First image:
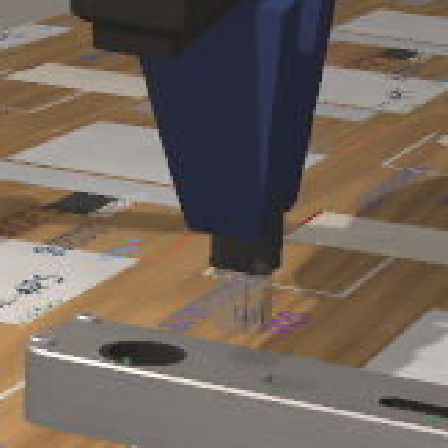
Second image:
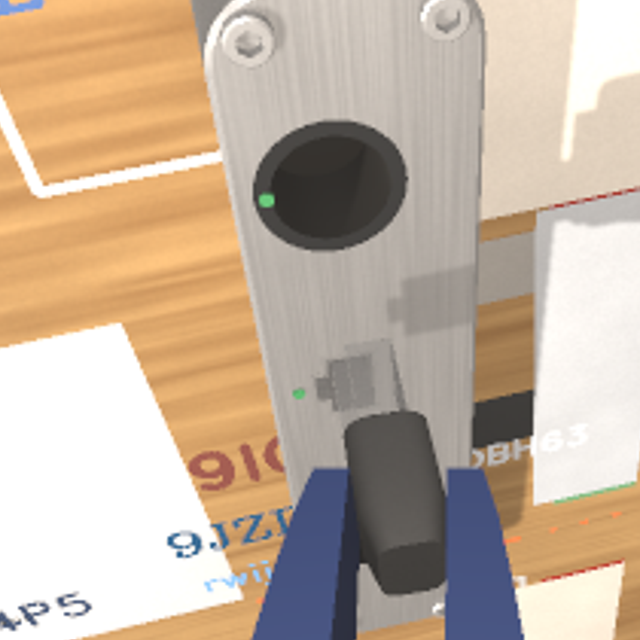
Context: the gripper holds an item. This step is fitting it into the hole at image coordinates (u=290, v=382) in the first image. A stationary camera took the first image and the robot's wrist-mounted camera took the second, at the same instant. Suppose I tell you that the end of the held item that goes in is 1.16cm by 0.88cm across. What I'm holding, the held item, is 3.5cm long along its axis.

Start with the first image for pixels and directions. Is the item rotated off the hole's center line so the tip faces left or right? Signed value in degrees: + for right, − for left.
1
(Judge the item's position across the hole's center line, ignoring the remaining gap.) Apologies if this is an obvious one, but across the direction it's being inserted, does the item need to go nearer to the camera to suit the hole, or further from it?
nearer
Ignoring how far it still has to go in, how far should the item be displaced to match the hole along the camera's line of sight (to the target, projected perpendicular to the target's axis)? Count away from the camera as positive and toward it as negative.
-6.8 mm
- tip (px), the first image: [242, 328]
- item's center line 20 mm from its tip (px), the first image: [246, 245]
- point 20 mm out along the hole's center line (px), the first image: [297, 298]
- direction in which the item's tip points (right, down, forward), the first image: [-0.08, 0.93, 0.37]
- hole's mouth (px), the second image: [351, 383]
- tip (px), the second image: [370, 368]
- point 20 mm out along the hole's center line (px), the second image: [376, 480]
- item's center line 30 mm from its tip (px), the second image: [405, 536]
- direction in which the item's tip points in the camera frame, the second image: [-0.20, -0.80, 0.56]
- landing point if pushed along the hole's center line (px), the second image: [356, 319]
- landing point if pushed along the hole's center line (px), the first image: [239, 369]
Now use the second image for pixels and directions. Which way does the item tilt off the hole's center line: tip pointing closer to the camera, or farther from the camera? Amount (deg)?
0 degrees
